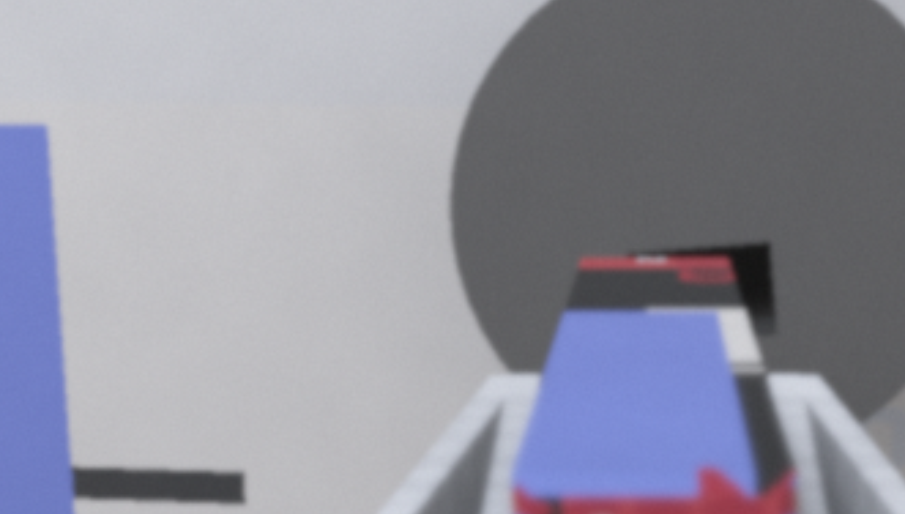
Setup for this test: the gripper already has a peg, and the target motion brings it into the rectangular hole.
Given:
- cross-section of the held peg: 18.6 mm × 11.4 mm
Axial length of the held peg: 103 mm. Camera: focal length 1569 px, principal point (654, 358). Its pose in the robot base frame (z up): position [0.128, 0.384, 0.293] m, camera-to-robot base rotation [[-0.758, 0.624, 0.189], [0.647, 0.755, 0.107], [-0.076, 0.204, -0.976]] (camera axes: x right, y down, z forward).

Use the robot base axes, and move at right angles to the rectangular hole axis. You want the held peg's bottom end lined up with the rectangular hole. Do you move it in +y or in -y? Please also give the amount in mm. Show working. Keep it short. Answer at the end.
Move right ≈ 4.8 mm, along [-0.76, 0.65, 0.00]
Move down in the image ≈ 4.3 mm, along [0.65, 0.76, 0.00]
y: 4.8 × 0.65 + 4.3 × 0.76 = 6.4 mm
So: +y, 6.4 mm

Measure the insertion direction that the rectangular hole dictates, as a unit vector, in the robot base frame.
[0.00, 0.00, -1.00]

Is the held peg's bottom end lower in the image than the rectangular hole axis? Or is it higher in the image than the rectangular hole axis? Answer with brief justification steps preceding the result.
Leading end at (654, 300), rectangular hole at (702, 294)
Gap along the axis ≈ 31.0 mm
Pushed straight in, it lands at (670, 265)
Its miss has a component of 28.7 px up in the image
Scale that way ≈ 6.66 px/mm
Offset = 28.7 / 6.66 = 4.3 mm
So: higher

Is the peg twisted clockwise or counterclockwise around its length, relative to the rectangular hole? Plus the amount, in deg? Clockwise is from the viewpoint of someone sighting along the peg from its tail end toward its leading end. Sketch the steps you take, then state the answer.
Across its leading end, its midline runs from (591, 300) to (717, 300)
Matched to the rectangular hole, that would run from (592, 306) to (717, 294)
So it's rolled about 5° clockwise
So: clockwise, 5 deg

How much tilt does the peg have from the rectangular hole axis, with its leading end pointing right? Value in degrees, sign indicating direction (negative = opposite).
-4

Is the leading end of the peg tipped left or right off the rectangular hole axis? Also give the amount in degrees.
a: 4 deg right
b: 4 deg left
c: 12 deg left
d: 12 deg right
b

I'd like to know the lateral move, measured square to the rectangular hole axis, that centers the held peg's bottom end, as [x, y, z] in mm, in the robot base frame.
[-0.9, 6.4, 0.0]

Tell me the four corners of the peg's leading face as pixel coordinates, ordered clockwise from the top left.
(591, 265), (717, 265), (717, 334), (592, 334)

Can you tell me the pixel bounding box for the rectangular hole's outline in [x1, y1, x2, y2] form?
[627, 241, 777, 345]

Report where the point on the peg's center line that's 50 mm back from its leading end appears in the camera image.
(654, 384)

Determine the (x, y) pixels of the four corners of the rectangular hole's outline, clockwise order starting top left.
(627, 253), (770, 241), (777, 335), (636, 345)

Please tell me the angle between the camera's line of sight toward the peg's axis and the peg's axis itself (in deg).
10 deg

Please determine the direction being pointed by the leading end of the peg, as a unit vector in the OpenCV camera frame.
[0.00, -0.20, 0.98]
